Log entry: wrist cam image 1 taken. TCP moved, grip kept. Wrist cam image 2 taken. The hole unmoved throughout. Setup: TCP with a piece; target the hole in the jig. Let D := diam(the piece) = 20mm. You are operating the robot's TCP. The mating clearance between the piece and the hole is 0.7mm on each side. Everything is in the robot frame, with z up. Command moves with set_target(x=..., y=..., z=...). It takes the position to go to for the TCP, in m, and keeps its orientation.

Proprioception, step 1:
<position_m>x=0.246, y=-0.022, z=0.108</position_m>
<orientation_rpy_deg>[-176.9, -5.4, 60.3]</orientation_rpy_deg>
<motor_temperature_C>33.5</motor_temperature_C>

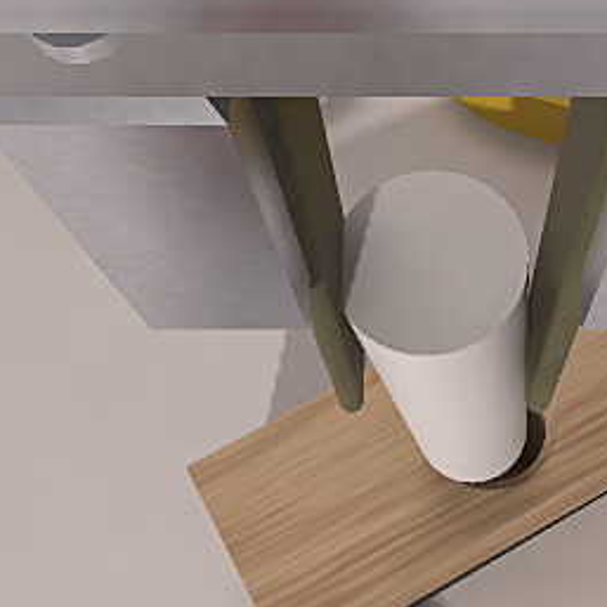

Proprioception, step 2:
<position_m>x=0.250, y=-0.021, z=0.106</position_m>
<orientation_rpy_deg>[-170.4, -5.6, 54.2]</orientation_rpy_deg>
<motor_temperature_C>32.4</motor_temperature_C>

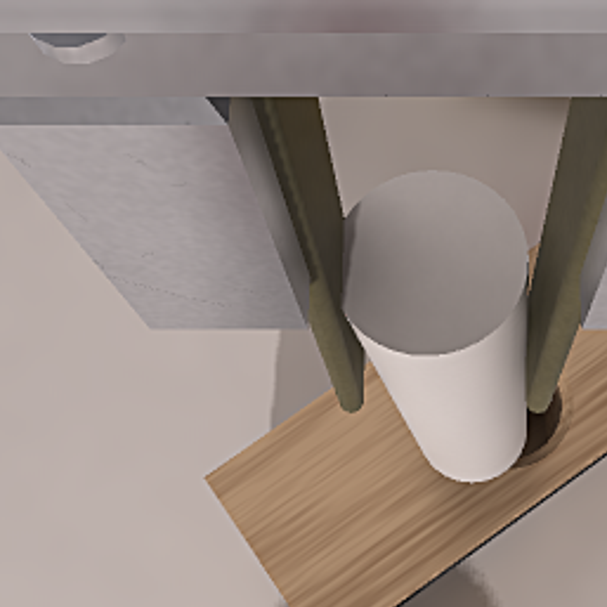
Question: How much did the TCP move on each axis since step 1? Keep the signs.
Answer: x=0.004, y=0.001, z=-0.002

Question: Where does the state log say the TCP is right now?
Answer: x=0.250, y=-0.021, z=0.106
